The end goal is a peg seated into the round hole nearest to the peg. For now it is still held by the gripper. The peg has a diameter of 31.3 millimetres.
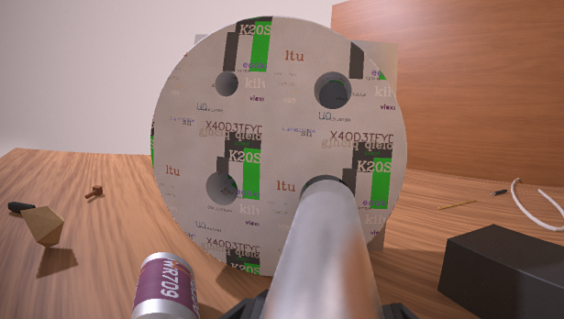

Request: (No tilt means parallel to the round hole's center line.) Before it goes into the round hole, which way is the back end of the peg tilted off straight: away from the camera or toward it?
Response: The back end is tilted 2° away from the camera.
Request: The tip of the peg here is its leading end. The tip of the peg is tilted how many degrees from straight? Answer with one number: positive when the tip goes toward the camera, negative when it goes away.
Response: +2°
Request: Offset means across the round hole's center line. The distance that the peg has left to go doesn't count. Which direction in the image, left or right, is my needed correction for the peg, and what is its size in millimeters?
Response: Left, 1.5 mm
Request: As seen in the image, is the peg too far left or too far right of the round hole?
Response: Too far right
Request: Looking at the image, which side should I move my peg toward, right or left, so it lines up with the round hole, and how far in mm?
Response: Left, 1.5 mm
